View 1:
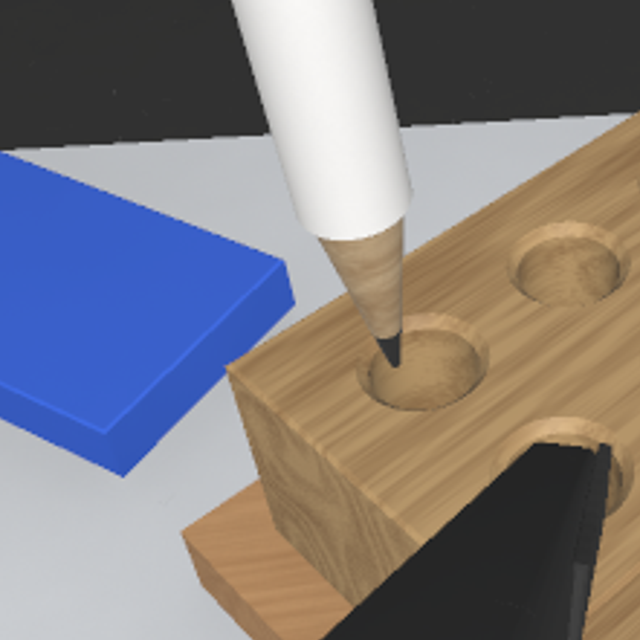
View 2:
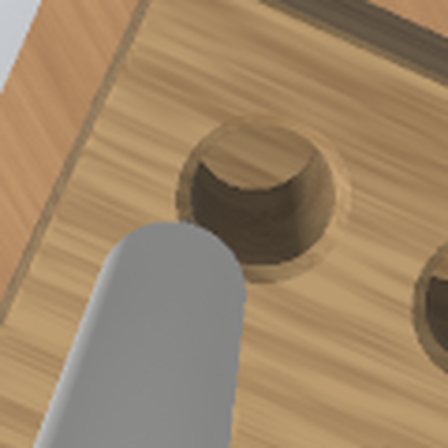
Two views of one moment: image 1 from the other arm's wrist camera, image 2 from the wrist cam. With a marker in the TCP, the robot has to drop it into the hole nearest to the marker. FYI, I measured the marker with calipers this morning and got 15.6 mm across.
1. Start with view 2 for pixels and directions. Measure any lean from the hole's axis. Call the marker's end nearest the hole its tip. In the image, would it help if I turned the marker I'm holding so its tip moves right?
No
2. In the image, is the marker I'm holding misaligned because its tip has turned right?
Yes
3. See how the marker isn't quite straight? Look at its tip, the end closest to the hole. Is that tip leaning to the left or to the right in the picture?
Right
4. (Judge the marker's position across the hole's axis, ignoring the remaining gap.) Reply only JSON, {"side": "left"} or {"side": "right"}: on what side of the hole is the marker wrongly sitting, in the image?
{"side": "left"}
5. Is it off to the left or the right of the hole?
left
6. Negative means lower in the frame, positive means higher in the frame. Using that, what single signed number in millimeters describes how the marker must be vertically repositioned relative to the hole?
+1.2 mm
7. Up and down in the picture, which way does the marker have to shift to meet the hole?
Up
